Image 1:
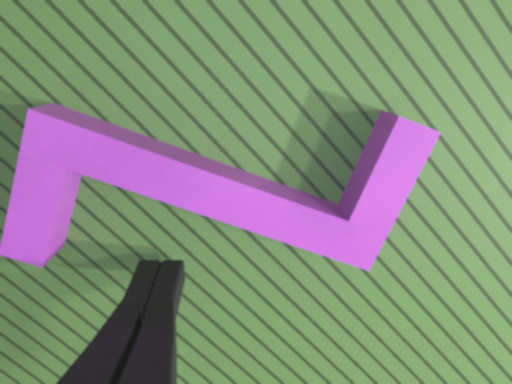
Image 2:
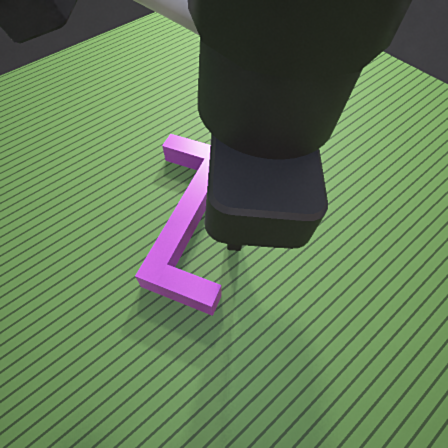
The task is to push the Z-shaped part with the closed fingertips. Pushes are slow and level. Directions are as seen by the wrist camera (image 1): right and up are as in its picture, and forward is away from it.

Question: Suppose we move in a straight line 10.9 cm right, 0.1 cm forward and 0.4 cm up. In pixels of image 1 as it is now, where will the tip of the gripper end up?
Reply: (413, 259)

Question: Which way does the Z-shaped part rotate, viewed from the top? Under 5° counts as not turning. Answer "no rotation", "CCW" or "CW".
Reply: no rotation

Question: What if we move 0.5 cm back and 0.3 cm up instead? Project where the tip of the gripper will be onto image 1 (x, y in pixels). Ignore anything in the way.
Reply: (159, 265)

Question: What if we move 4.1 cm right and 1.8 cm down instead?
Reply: (258, 310)
